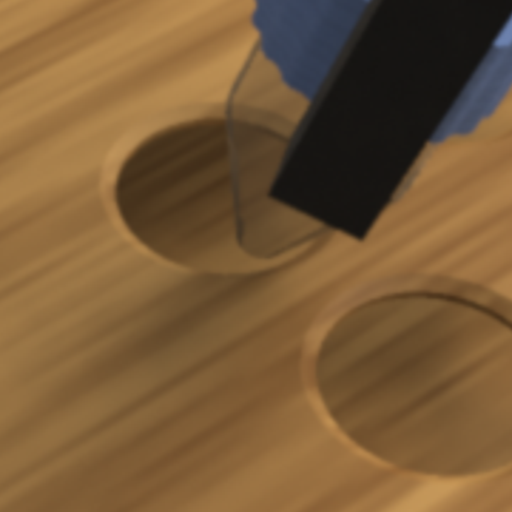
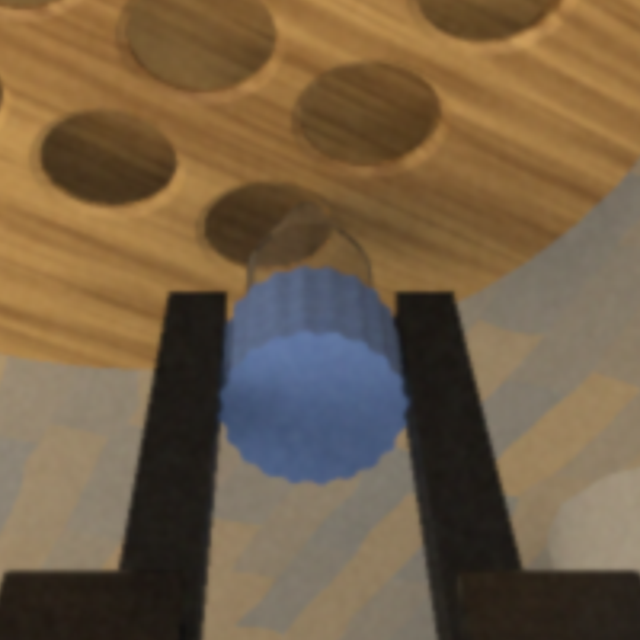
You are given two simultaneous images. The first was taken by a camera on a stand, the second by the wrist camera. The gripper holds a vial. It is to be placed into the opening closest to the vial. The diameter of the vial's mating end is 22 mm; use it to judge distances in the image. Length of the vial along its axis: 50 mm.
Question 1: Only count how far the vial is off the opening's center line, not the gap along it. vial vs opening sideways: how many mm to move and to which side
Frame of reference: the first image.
4.9 mm, left

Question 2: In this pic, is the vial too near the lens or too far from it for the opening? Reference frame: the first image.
Too near

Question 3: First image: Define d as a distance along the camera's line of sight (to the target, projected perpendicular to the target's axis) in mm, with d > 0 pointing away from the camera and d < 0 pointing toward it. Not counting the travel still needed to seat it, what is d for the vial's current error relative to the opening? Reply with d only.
-8.7

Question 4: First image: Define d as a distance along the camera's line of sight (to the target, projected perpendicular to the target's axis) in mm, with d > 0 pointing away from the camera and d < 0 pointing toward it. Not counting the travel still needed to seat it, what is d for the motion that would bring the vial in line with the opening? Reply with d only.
8.7

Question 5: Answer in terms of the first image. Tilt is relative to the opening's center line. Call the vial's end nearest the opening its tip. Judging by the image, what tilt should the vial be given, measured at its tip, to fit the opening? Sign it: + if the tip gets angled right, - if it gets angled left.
15°

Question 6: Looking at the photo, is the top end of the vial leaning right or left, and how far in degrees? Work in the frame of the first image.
Right, 15°

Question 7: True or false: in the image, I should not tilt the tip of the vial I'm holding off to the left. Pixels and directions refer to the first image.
True

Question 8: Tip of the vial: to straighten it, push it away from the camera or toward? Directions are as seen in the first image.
Toward
